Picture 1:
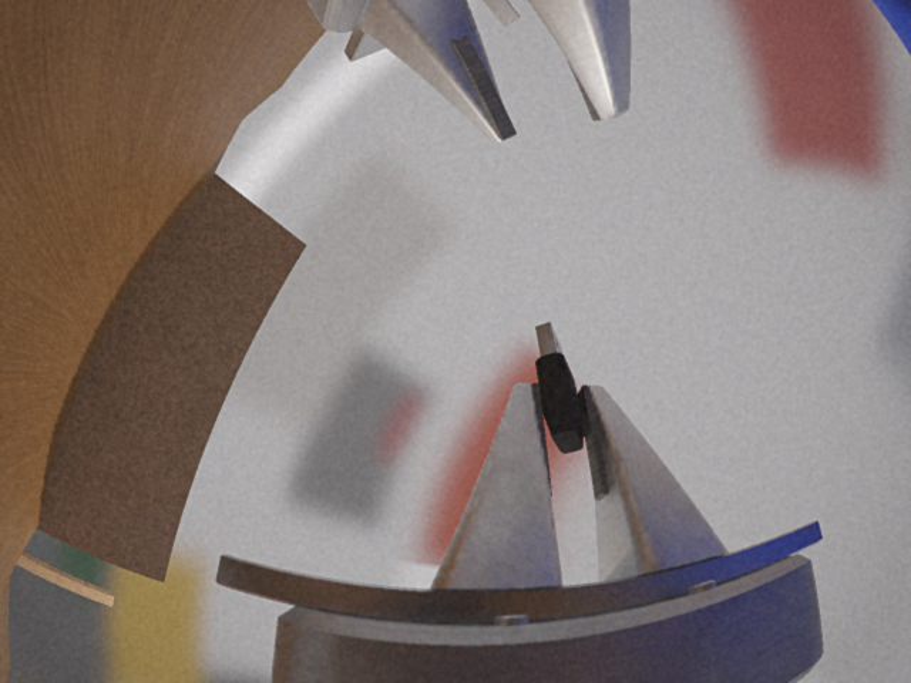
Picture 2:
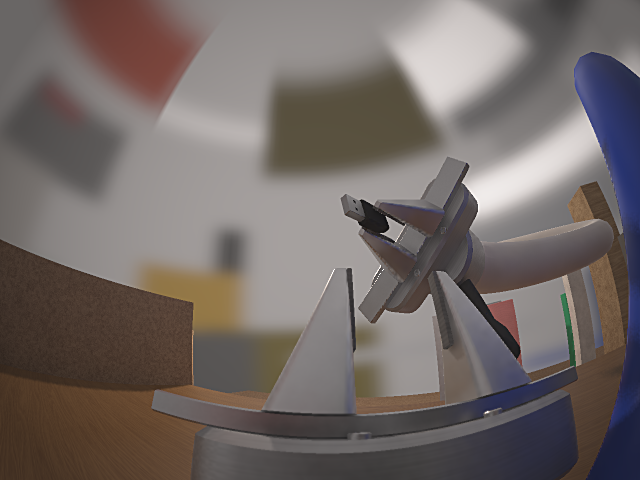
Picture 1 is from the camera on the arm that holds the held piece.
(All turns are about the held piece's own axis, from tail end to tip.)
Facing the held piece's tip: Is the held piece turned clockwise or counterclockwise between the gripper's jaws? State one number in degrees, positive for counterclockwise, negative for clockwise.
-31
